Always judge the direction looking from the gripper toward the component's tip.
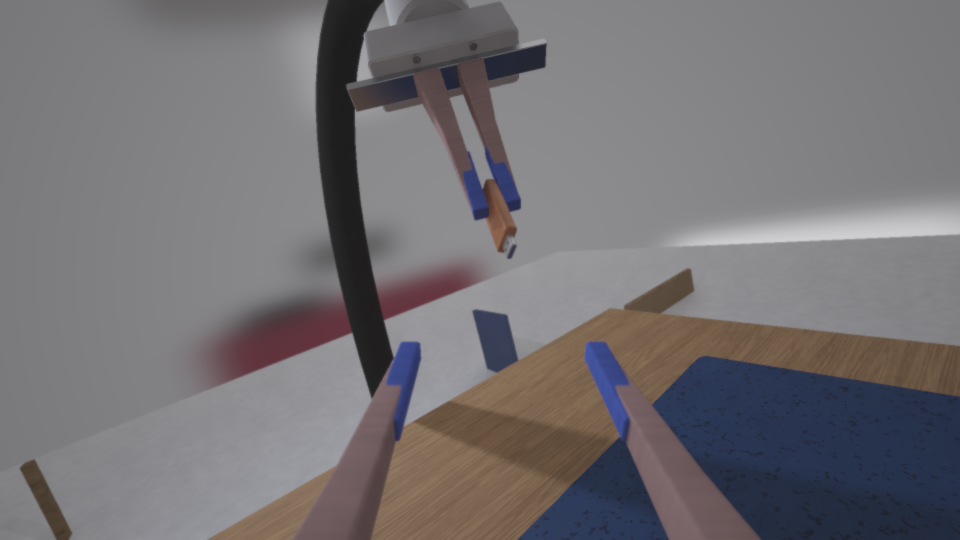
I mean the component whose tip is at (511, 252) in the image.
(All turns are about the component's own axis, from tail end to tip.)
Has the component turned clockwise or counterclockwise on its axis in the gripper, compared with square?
counterclockwise
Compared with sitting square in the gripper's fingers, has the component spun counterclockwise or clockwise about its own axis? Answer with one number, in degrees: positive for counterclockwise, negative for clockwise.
23
